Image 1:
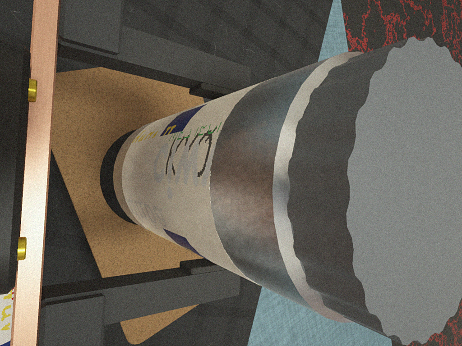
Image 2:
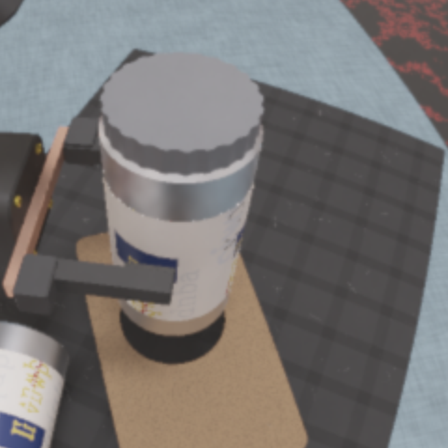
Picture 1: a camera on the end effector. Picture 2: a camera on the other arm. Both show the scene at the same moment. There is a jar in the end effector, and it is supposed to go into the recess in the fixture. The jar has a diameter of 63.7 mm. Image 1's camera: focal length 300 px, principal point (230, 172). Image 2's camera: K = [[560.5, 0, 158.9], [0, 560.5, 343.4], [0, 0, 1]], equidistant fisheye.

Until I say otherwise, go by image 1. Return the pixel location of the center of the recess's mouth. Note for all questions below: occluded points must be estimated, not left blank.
(152, 176)
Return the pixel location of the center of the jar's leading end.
(170, 176)
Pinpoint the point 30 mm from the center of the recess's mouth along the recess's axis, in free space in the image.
(170, 178)
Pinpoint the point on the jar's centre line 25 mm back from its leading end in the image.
(190, 177)
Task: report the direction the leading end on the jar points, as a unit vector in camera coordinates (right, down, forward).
[-0.57, -0.01, 0.82]
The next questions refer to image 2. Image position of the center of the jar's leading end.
(172, 286)
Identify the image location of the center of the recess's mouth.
(172, 316)
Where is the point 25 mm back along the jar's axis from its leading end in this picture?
(174, 261)
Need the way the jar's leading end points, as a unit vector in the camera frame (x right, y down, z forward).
[-0.01, 0.44, 0.90]
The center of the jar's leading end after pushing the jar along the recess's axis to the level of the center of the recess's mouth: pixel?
(171, 314)
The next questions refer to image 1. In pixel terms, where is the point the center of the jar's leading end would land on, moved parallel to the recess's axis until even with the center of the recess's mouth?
(150, 175)
